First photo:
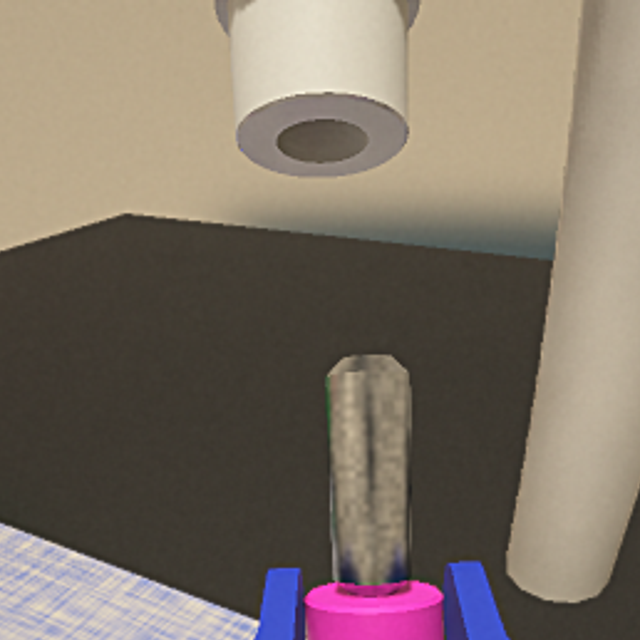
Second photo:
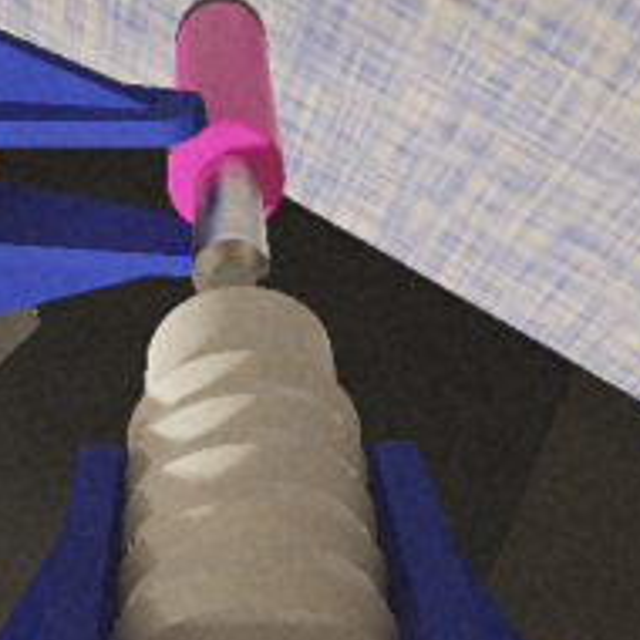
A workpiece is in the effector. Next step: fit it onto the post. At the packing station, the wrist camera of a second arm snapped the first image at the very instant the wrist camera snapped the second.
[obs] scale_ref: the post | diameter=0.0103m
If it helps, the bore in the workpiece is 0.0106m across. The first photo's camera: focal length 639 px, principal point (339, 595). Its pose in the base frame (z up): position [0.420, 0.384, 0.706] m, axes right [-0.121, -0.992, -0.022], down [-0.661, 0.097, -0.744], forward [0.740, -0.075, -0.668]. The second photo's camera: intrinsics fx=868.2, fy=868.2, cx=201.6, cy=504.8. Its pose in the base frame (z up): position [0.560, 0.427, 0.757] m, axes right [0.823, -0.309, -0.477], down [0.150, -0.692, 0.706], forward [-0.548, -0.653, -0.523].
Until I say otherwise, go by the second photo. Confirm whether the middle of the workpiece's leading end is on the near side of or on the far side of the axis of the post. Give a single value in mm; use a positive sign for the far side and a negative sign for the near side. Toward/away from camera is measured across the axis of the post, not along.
-4.6
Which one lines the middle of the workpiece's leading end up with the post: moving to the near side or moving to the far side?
far side
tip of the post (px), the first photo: (366, 358)
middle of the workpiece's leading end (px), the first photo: (322, 142)
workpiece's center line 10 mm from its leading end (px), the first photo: (318, 42)
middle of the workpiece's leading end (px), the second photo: (239, 364)
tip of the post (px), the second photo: (231, 282)
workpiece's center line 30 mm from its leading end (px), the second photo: (250, 580)
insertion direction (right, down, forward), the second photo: [0.00, -0.72, 0.70]
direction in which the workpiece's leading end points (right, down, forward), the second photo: [0.00, -0.72, 0.69]
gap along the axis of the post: 24.0 mm
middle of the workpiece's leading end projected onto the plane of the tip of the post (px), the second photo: (233, 251)
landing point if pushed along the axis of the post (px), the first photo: (330, 361)
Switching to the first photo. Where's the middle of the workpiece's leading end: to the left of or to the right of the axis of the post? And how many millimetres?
left, 4.5 mm
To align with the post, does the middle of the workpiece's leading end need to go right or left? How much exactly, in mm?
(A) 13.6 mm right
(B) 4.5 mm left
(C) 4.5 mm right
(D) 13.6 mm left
C
